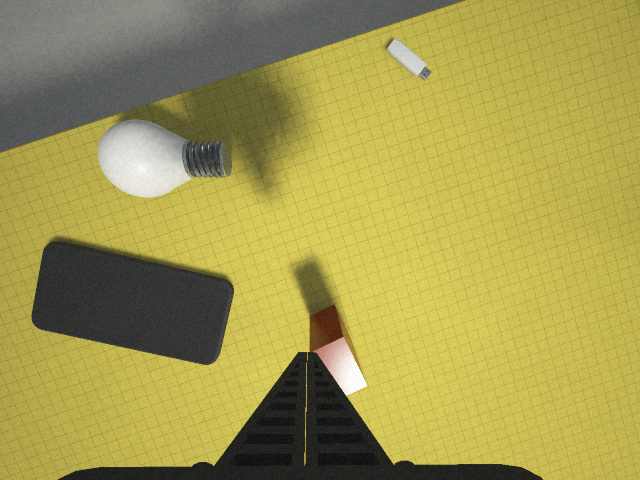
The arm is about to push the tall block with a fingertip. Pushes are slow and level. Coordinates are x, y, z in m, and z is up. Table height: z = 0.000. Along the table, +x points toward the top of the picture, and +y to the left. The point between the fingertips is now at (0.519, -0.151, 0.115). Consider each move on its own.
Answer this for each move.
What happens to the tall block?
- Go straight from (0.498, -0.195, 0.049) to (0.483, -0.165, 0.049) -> It starts to tip over.
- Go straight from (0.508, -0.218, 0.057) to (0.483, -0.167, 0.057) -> It starts to tip over.
